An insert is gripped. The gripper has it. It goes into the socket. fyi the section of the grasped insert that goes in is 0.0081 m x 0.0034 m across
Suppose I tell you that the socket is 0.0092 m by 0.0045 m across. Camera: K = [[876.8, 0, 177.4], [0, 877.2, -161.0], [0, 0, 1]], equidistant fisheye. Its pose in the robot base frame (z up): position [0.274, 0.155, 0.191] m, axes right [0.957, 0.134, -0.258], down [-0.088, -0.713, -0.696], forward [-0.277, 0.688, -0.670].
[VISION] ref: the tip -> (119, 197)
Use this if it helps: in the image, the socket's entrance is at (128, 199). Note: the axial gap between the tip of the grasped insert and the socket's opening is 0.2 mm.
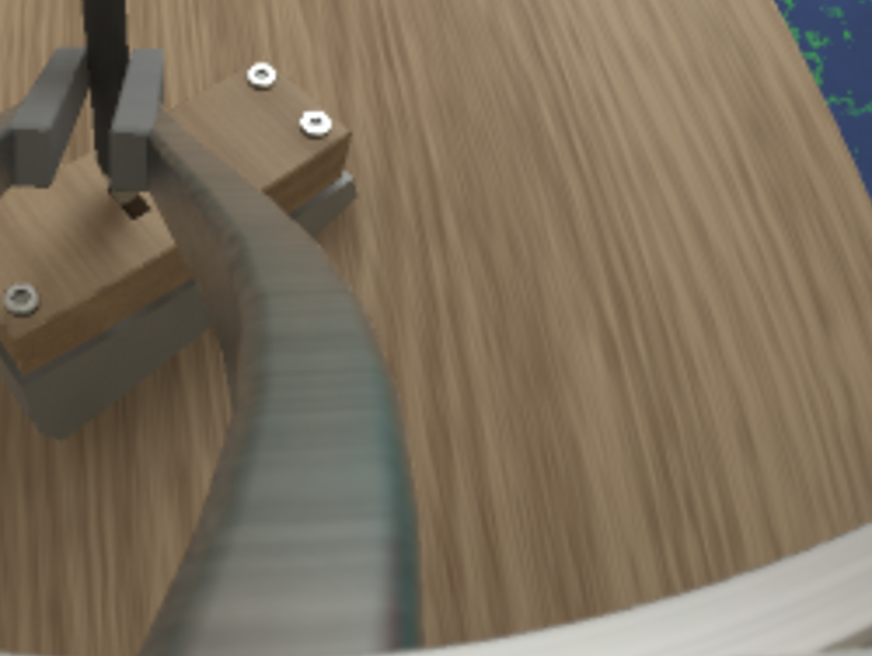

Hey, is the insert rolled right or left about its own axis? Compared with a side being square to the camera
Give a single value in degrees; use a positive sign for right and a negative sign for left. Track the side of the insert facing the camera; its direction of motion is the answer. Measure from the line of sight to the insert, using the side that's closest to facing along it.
21
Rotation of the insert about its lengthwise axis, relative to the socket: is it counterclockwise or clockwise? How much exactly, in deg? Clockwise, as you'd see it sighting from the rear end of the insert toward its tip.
clockwise, 9°
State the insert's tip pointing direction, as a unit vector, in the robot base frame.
[-0.22, -0.23, -0.95]
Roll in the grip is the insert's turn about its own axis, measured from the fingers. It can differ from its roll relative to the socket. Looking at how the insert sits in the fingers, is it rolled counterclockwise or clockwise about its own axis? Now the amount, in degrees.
counterclockwise, 29°
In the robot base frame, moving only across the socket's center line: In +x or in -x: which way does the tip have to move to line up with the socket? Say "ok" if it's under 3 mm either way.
ok
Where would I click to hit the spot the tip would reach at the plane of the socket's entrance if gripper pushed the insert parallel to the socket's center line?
(119, 197)
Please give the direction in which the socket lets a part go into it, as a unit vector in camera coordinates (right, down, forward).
[0.00, 0.84, 0.54]
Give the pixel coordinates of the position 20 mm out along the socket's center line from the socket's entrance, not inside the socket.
(124, 135)
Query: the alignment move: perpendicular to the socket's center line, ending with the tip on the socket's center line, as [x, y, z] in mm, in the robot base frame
[1.7, 0.0, -0.4]
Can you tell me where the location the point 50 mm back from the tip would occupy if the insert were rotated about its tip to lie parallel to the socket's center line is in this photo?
(104, 8)
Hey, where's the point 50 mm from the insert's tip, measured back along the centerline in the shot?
(103, 8)
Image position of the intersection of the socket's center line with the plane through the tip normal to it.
(128, 198)
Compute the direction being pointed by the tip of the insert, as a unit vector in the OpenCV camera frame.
[0.00, 0.84, 0.54]
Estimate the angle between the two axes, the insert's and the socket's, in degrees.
0°
